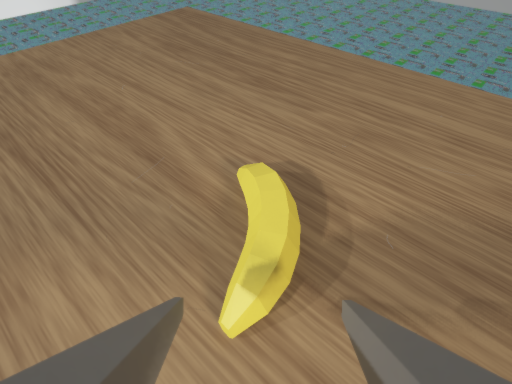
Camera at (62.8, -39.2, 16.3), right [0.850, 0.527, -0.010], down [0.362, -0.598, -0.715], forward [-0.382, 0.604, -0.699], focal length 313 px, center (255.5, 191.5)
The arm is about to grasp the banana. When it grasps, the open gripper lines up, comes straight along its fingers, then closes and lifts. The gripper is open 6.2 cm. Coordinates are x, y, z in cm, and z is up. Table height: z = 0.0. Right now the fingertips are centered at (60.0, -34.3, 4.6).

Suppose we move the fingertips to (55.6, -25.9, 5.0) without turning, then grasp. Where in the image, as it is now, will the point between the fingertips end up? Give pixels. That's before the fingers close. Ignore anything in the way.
(271, 151)

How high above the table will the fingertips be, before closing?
5.0 cm

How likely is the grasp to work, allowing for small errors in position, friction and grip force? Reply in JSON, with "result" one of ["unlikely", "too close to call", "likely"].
{"result": "unlikely"}

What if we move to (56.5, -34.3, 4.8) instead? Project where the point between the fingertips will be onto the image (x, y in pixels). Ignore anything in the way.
(191, 262)

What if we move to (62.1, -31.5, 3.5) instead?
(336, 289)

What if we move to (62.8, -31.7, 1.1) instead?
(339, 324)

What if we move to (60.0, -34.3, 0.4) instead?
(261, 346)

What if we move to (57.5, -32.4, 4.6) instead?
(235, 245)

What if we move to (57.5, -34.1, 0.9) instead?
(220, 311)
